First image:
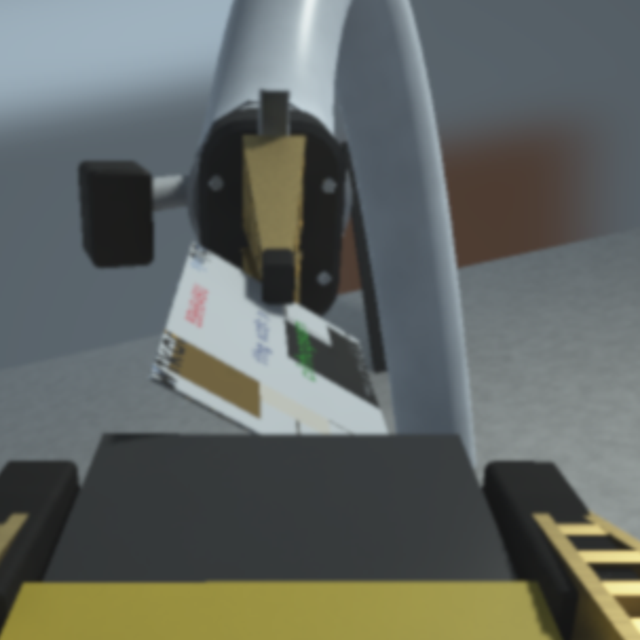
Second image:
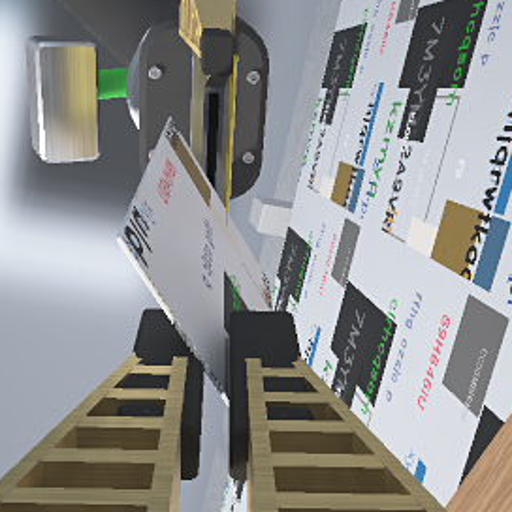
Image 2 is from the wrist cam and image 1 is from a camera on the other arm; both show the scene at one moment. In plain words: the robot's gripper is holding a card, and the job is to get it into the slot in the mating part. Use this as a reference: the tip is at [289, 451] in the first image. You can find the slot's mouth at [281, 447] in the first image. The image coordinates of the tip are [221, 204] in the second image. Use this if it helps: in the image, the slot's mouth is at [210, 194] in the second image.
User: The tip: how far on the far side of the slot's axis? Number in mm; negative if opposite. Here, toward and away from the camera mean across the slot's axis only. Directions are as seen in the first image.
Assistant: 3
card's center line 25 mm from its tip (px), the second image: [220, 237]
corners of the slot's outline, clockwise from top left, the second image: [209, 92], [219, 93], [210, 284], [201, 283]
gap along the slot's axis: 4 mm
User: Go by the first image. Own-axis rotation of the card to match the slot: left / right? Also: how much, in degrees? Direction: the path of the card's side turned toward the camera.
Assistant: 32° left
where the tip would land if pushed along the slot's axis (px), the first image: [289, 464]
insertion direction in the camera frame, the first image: [0.01, 0.48, -0.87]
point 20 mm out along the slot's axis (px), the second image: [204, 220]
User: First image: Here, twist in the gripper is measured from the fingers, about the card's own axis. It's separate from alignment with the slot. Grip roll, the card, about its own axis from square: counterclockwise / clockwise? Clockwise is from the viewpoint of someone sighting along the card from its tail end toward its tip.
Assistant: counterclockwise
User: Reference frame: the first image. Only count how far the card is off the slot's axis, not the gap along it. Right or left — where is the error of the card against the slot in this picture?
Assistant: Right
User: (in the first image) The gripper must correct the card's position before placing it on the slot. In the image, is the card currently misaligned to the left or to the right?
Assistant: To the right
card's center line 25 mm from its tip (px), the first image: [284, 388]
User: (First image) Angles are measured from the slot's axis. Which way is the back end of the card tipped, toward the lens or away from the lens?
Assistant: Away from the lens
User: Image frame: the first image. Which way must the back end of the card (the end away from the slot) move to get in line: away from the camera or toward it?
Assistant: Toward it
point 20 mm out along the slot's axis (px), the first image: [281, 389]
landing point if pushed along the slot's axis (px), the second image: [221, 199]
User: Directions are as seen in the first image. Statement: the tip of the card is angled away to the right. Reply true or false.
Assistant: true
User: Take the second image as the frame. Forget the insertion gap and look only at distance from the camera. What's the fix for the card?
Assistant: Move it toward the camera.
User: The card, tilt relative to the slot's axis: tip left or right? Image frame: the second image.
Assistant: left
